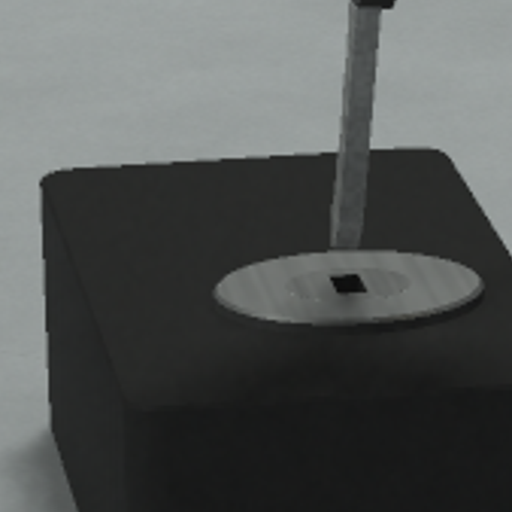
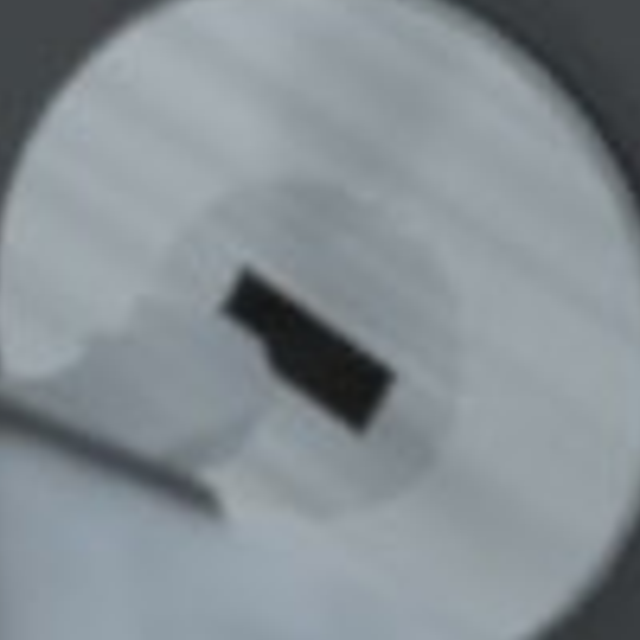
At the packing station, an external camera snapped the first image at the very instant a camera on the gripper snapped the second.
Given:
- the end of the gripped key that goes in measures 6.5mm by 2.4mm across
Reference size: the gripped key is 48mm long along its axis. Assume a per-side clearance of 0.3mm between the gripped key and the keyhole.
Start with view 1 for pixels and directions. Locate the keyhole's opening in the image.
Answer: (348, 284)

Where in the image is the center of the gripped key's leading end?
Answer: (344, 246)

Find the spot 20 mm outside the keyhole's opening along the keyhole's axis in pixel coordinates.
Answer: (342, 87)

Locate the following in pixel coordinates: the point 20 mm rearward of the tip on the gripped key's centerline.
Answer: (361, 48)

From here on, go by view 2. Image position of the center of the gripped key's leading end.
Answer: (222, 355)

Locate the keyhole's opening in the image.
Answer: (303, 350)

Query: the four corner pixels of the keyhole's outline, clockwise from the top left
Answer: (243, 262), (400, 373), (362, 438), (208, 328)

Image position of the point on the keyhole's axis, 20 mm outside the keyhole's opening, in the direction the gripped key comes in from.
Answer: (12, 524)

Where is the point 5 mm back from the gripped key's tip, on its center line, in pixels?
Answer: (160, 382)

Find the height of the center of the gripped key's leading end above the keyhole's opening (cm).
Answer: 0.35 cm

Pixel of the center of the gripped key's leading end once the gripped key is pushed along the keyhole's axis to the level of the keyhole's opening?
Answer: (268, 328)

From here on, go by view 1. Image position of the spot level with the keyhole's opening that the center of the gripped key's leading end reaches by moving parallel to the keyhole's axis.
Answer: (345, 280)

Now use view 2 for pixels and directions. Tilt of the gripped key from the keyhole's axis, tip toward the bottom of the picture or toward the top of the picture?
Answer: Down

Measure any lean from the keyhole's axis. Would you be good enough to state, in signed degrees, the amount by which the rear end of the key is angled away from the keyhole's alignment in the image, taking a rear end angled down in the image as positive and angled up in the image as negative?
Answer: -3°

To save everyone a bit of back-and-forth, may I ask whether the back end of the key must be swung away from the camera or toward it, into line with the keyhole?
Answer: Away

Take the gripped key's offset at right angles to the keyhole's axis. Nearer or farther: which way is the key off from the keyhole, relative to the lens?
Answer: Farther
